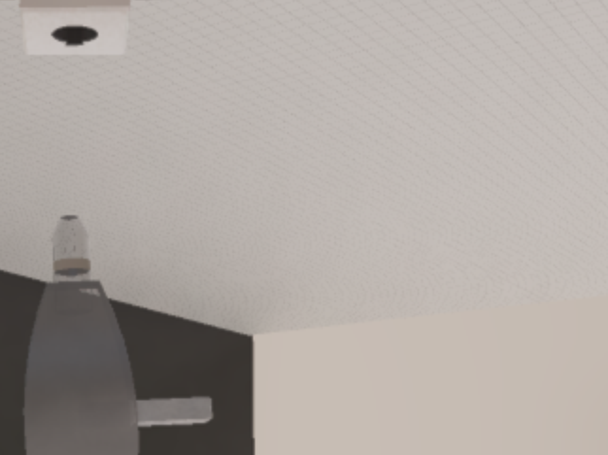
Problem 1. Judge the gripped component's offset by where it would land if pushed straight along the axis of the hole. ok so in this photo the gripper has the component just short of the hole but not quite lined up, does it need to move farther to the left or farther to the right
farther to the right
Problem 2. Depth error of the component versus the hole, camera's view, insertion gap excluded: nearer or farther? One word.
farther
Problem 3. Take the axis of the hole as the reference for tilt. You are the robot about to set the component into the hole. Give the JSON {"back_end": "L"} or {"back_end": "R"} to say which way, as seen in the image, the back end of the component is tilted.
{"back_end": "R"}
